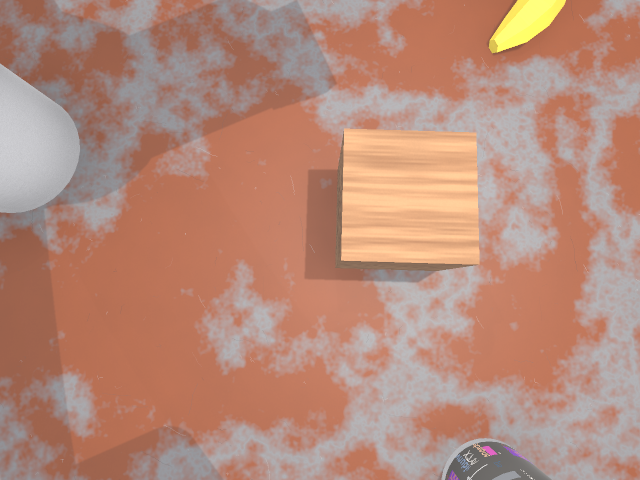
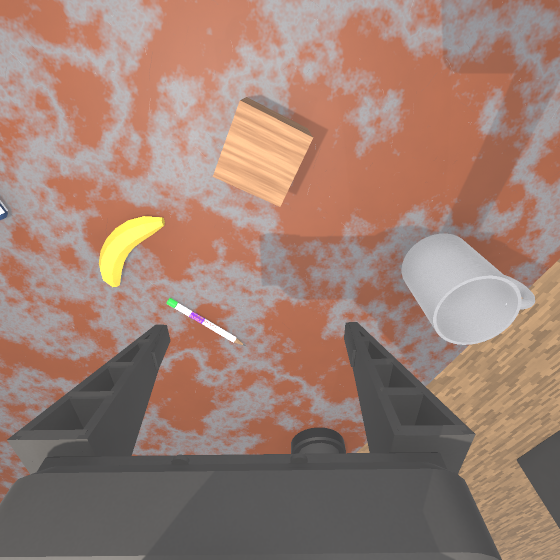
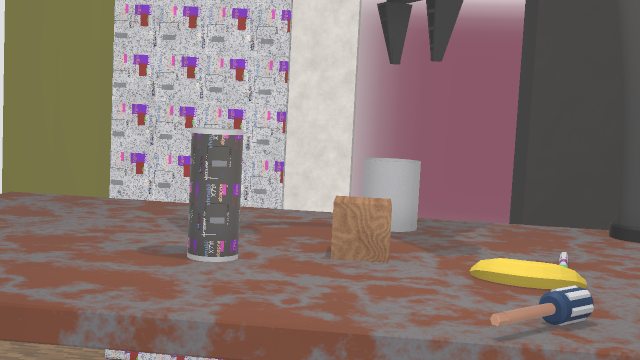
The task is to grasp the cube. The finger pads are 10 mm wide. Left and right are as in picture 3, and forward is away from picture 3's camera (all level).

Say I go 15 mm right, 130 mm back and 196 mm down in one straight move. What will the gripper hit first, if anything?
Nothing
